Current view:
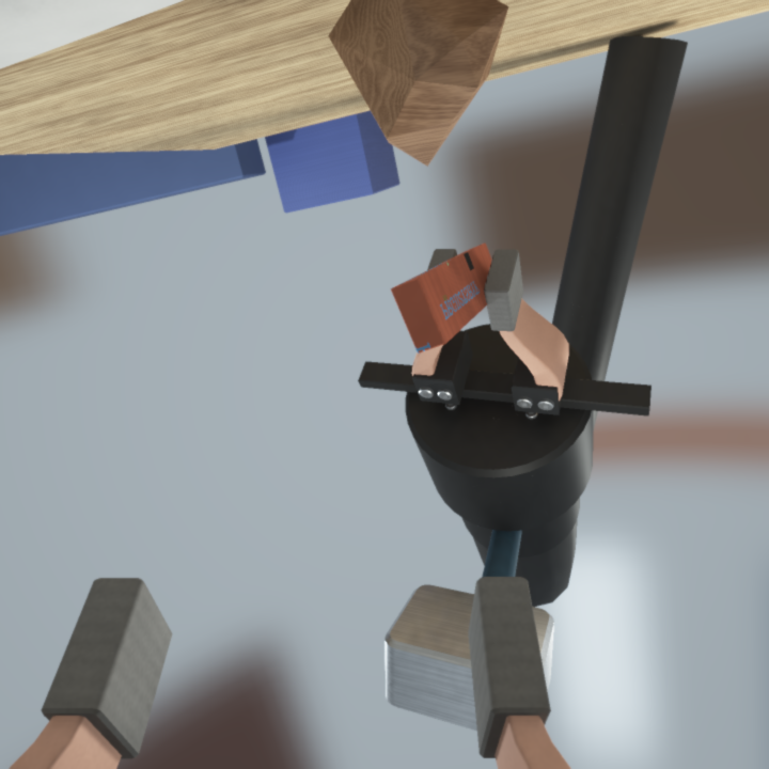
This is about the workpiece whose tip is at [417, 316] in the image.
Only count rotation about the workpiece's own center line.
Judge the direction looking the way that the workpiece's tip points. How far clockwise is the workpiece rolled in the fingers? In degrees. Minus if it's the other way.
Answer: 22.5
